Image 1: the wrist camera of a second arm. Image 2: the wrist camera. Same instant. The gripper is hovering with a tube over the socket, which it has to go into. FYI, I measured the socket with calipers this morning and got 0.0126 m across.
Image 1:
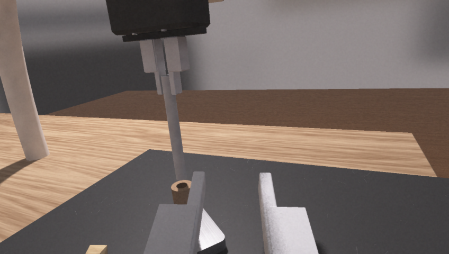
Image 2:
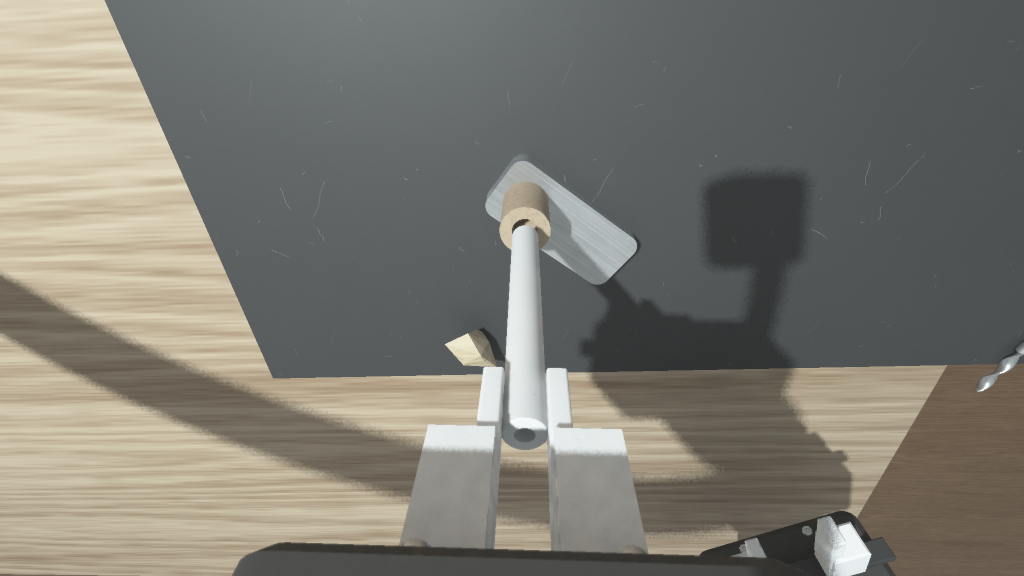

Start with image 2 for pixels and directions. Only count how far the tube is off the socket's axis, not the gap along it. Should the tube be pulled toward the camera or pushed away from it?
pushed

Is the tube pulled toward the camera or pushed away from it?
pulled

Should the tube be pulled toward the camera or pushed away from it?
pushed
